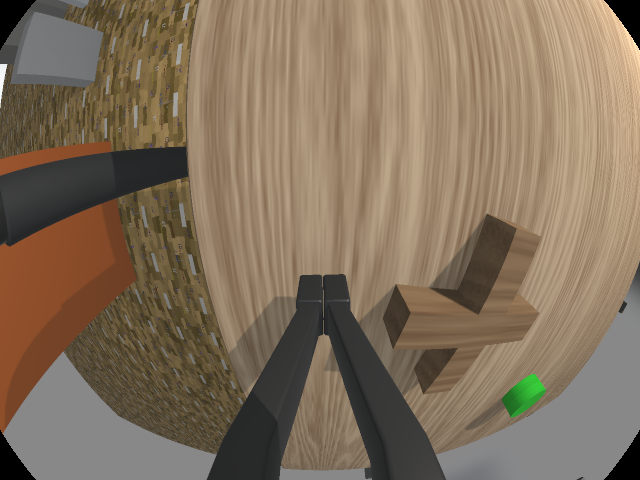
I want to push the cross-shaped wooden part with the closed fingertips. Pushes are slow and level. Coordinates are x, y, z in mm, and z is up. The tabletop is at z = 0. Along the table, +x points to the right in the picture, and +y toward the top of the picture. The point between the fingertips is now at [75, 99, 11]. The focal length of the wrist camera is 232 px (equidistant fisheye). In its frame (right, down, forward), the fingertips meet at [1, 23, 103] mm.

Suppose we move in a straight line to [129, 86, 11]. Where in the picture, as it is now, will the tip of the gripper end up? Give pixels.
[427, 309]

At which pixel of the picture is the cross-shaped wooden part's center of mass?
[472, 318]

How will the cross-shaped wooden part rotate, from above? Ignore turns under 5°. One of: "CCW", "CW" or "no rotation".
no rotation

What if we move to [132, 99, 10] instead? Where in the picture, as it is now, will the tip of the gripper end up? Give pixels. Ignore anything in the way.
[437, 286]
